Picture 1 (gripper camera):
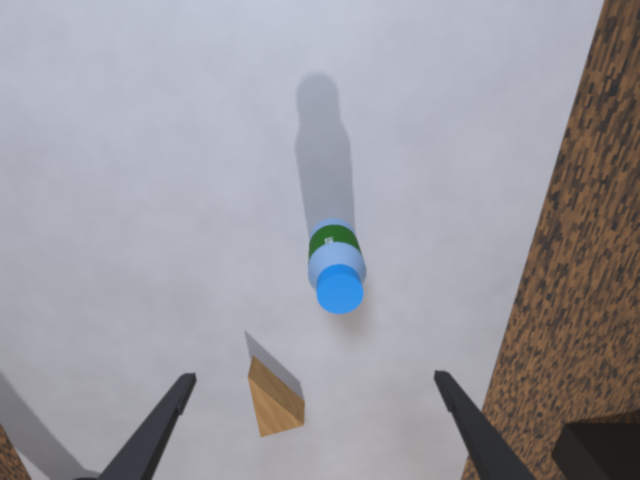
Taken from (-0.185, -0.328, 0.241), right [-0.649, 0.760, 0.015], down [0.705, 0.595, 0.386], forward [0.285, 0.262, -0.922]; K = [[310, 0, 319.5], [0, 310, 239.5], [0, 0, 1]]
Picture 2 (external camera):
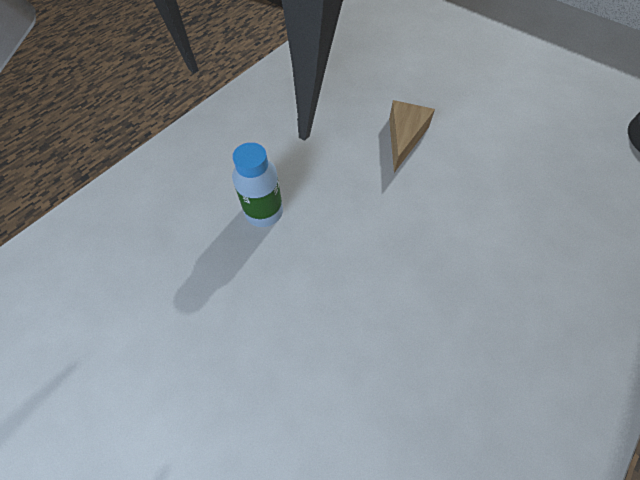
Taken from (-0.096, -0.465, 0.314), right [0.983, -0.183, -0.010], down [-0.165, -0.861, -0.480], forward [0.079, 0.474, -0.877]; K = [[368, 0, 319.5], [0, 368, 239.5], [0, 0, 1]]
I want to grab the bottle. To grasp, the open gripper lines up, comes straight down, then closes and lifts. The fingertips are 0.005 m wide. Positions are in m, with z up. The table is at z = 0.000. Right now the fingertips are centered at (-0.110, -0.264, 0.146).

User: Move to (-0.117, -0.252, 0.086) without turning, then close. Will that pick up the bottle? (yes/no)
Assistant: no

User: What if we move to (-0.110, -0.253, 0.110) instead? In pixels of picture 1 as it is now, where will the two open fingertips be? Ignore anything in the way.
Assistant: (239, 330) and (422, 329)

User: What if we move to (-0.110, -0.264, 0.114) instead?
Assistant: (219, 324) and (411, 323)

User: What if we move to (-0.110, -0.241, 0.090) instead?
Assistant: (263, 319) and (426, 318)

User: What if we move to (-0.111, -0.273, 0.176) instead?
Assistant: (135, 438) and (449, 434)

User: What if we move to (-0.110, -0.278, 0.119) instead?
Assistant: (189, 316) and (392, 315)

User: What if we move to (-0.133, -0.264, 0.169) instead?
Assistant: (209, 391) and (512, 388)

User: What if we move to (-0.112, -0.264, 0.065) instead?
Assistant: (243, 273) and (392, 273)

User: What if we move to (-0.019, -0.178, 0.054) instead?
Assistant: (265, 400) and (380, 399)
